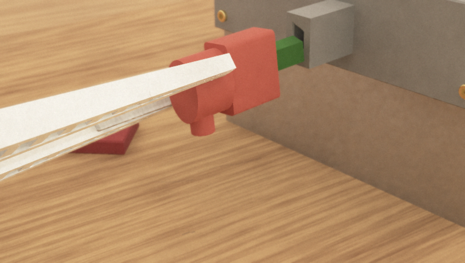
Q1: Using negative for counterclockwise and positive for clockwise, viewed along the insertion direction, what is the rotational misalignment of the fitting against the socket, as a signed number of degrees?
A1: -7.0°

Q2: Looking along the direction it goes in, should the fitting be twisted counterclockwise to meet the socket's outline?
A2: No.

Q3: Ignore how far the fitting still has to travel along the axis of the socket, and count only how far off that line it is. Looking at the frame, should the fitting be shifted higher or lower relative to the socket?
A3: Higher

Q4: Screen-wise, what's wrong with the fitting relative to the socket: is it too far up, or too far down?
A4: It's too far down on the screen.
